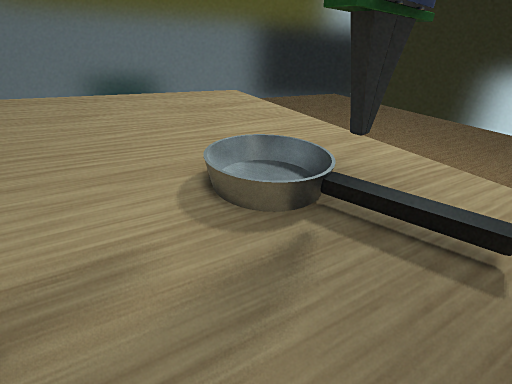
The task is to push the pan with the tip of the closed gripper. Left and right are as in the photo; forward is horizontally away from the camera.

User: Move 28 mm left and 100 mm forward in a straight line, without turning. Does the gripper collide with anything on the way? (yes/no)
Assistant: no
